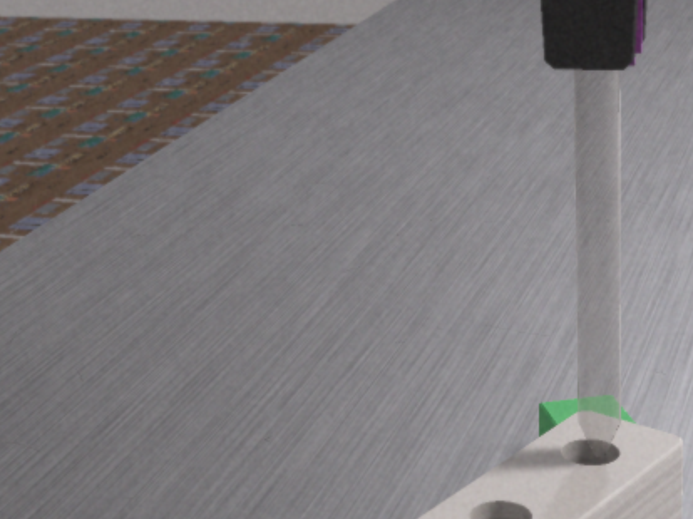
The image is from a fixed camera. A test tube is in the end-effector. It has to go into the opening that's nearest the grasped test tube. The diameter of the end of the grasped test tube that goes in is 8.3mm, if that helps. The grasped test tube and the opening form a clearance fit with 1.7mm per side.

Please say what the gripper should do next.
Swing the test tube's top 2° to the far side, pivoting on its tip. Move the test tube 1.8 mm left and 1.6 mm to the far side. Then guide it straight in.
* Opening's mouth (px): (590,452)
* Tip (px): (599,455)
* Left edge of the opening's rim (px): (561,451)
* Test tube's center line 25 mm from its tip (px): (598,339)
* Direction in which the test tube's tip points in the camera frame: [0.06, 0.96, 0.29]
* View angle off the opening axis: 64°
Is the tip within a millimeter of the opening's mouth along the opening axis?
Yes
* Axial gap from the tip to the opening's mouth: 0.2 mm
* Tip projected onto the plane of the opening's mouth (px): (599,455)
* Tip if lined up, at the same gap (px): (590,451)
